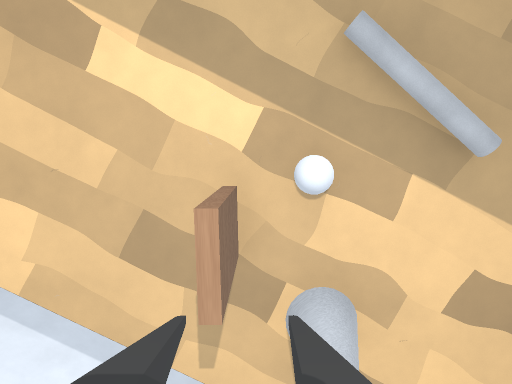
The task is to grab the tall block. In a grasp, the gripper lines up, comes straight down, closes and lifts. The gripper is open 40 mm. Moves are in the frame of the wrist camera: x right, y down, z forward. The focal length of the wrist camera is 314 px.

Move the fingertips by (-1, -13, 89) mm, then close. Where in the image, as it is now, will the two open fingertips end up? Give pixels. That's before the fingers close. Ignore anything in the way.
(213, 246) and (272, 245)

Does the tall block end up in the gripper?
No

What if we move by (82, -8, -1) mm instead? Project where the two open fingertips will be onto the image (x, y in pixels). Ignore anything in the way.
(395, 299) and (499, 298)

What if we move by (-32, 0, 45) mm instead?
(145, 284) and (219, 284)

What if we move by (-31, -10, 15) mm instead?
(123, 283) and (214, 282)

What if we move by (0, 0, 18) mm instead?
(194, 303) and (284, 302)

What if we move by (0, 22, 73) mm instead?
(212, 306) and (276, 306)

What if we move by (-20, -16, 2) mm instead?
(137, 276) and (238, 276)
